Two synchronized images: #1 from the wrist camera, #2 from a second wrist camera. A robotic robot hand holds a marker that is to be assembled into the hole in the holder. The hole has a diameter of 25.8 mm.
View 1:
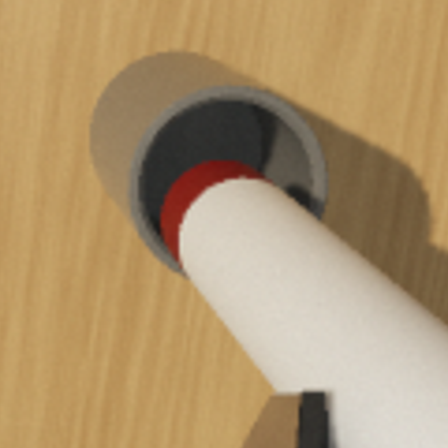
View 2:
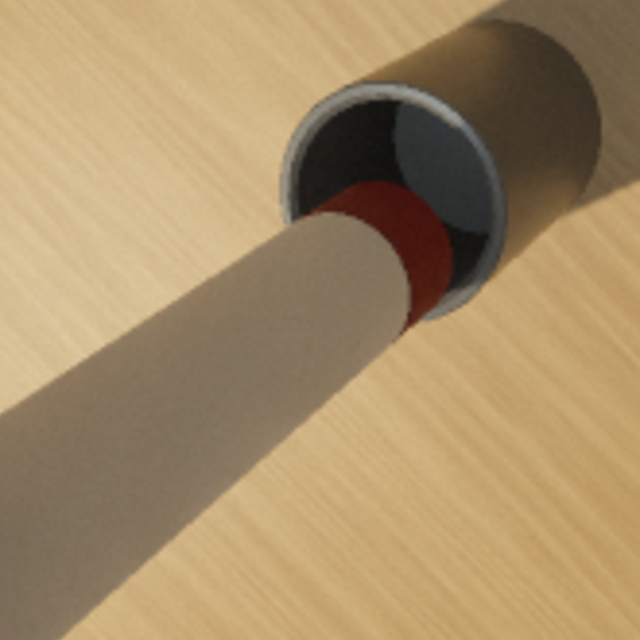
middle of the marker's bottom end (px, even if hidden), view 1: (220,218)
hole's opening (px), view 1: (230,188)
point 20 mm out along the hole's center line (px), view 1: (263,218)
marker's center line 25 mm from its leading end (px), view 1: (261,260)
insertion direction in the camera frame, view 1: [-0.35, -0.33, 0.88]
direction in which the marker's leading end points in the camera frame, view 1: [-0.35, -0.33, 0.88]
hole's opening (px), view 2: (389,207)
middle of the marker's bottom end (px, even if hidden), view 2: (386,251)
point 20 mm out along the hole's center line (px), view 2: (320,255)
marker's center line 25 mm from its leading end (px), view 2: (297,319)
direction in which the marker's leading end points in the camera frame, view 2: [0.42, -0.46, 0.79]
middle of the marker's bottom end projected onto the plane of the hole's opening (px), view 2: (401,240)
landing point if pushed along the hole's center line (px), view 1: (213,211)
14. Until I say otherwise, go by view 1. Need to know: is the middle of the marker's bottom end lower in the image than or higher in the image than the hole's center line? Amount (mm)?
3 mm lower
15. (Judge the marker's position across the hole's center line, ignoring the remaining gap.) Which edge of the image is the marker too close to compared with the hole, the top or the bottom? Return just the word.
bottom
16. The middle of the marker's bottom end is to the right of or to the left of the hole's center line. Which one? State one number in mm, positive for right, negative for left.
-3
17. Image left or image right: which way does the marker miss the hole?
Image left
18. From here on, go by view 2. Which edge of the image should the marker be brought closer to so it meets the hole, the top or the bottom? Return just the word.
top
